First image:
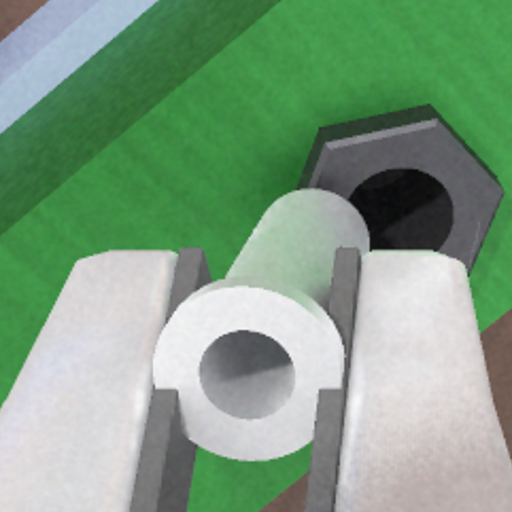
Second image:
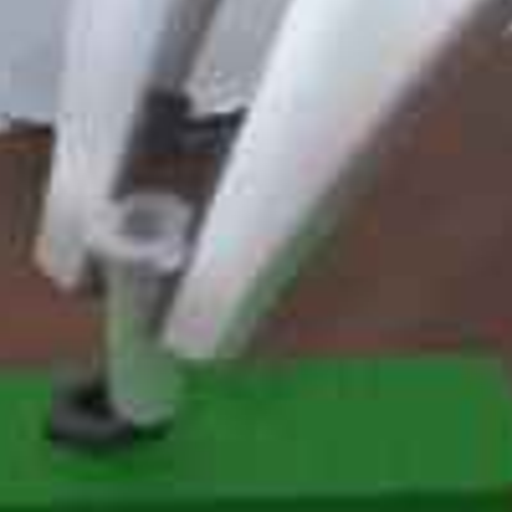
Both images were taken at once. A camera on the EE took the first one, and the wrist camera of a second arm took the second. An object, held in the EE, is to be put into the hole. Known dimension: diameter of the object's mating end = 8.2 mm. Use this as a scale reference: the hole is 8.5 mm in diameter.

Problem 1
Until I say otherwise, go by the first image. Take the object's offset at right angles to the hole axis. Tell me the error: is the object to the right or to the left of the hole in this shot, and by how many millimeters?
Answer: To the left, 6.5 millimeters
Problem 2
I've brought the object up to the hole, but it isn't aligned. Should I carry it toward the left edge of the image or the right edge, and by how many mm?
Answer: The right edge, 6.5 mm
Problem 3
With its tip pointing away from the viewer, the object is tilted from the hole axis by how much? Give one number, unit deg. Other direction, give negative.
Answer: 14
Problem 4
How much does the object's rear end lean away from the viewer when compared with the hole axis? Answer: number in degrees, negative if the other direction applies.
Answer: -14
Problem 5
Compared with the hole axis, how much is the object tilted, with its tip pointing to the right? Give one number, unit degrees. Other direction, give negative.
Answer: 12
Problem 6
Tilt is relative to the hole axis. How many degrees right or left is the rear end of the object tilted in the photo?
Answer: 12° left.
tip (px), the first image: [313, 242]
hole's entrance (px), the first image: [398, 219]
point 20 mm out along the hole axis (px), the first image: [451, 353]
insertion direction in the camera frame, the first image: [-0.27, -0.46, 0.85]
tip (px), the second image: [146, 398]
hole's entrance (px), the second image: [105, 399]
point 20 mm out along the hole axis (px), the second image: [86, 244]
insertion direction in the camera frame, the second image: [0.12, 0.82, 0.56]
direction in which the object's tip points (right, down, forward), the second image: [0.06, 0.60, 0.80]
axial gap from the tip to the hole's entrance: 2.0 mm
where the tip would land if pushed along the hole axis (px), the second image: [147, 413]
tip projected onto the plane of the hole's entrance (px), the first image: [309, 230]
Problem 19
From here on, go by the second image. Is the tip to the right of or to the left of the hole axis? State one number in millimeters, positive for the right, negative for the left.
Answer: 4.8
